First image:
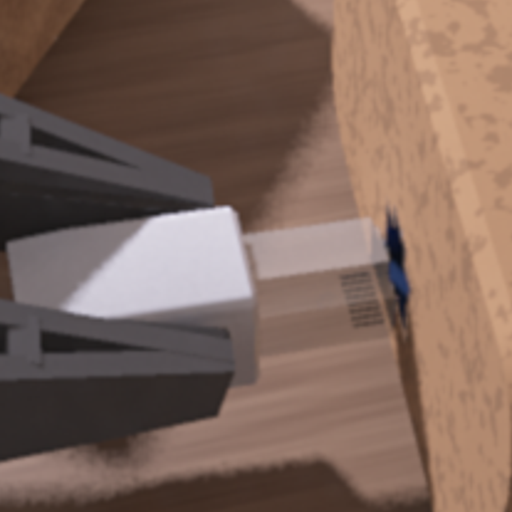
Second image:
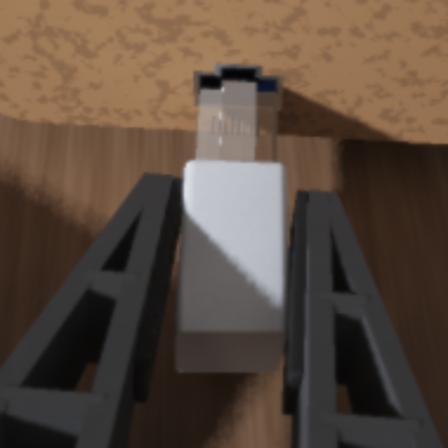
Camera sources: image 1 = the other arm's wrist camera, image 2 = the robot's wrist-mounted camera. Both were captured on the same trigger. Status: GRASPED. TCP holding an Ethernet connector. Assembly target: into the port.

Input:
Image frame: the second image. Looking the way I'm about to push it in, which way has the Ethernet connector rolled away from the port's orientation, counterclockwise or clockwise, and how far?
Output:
Clockwise, 3°.
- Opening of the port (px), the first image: [396, 270]
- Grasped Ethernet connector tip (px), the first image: [382, 276]
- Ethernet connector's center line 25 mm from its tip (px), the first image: [155, 310]
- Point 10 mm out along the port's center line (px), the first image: [306, 278]
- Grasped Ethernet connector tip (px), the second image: [237, 102]
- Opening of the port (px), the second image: [238, 91]
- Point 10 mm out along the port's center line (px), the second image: [233, 144]
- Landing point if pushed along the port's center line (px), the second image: [238, 94]
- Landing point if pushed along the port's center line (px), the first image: [396, 275]
